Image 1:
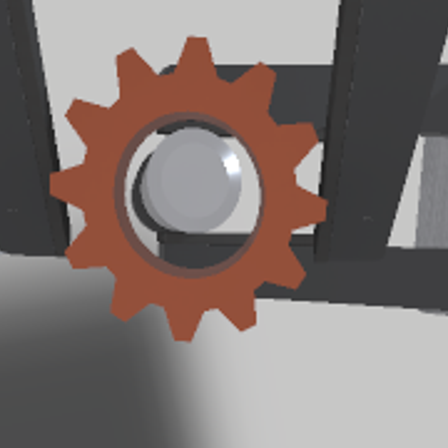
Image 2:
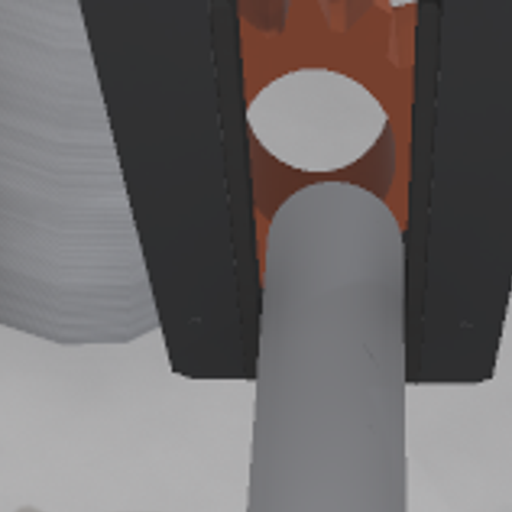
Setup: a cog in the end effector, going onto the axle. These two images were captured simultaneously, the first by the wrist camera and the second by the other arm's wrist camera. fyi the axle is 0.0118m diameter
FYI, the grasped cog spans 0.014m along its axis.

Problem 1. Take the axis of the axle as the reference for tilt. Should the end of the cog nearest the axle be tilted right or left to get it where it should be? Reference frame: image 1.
left

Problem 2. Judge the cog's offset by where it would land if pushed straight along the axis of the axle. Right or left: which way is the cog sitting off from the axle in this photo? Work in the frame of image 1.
left

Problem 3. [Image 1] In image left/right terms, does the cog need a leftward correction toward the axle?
No

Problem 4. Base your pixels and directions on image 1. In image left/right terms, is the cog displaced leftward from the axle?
Yes

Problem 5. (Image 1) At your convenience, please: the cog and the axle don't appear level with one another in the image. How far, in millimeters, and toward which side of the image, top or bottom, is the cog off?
Toward the bottom, 2.0 mm
